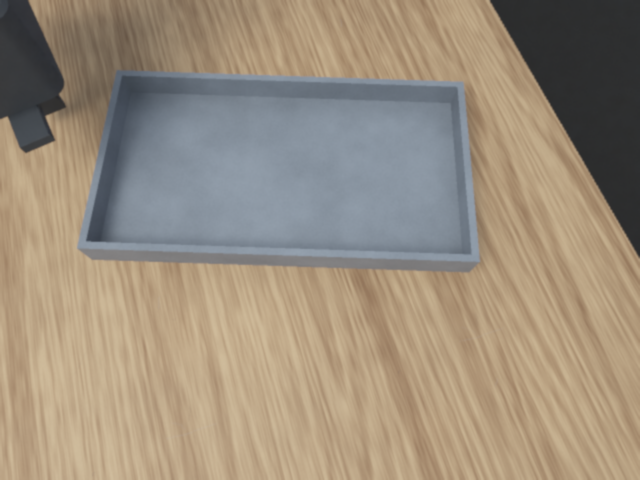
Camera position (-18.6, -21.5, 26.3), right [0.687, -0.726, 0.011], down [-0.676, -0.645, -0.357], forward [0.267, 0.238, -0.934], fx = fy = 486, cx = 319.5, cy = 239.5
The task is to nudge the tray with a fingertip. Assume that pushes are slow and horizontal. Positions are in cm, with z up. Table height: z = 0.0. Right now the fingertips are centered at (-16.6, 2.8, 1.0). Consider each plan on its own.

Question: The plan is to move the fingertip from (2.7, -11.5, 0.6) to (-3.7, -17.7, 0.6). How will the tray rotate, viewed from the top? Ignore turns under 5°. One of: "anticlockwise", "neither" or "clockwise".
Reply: clockwise

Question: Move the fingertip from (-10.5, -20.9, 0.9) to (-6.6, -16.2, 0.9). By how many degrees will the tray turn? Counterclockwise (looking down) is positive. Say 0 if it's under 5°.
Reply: 17

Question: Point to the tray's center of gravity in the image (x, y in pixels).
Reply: (285, 170)

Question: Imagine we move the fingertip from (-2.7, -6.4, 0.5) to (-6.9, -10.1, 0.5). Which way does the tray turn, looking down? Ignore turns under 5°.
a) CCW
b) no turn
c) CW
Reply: c

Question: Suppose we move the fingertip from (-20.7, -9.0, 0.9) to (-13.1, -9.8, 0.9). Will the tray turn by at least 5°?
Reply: Yes

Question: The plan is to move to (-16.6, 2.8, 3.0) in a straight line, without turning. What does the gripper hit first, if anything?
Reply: Nothing

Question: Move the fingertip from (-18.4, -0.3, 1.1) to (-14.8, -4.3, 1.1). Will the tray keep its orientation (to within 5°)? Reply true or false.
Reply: true

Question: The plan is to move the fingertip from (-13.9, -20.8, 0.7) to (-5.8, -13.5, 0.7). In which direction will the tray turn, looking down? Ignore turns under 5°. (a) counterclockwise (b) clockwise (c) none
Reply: a

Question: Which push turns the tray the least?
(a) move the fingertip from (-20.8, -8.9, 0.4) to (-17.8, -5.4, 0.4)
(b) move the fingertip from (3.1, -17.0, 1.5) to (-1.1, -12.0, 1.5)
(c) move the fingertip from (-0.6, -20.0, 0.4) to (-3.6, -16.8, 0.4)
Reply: (c)

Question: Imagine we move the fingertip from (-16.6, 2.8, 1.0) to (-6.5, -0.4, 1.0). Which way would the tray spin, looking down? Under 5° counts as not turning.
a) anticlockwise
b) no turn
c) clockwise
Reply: c

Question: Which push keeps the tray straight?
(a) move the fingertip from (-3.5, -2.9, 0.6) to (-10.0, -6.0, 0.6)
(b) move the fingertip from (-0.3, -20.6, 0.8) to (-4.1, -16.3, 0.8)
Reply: (b)
